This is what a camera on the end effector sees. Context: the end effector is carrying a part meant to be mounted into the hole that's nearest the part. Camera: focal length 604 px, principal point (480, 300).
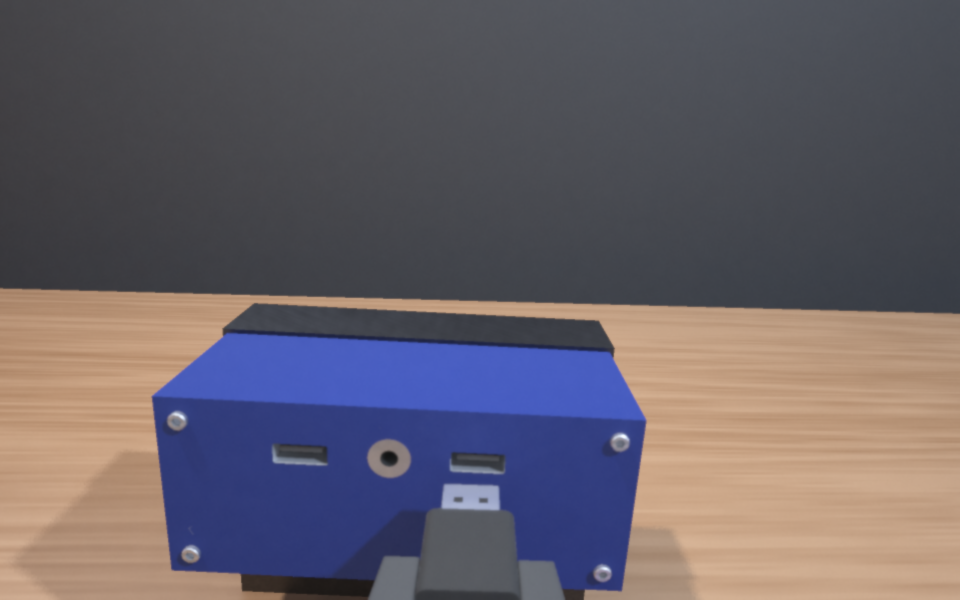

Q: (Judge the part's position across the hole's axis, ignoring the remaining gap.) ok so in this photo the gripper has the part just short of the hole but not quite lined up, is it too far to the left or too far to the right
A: too far to the left
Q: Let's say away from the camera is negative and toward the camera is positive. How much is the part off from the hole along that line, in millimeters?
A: -4 mm
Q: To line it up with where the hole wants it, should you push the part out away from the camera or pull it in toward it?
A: Pull in
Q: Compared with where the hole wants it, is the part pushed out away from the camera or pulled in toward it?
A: Pushed out
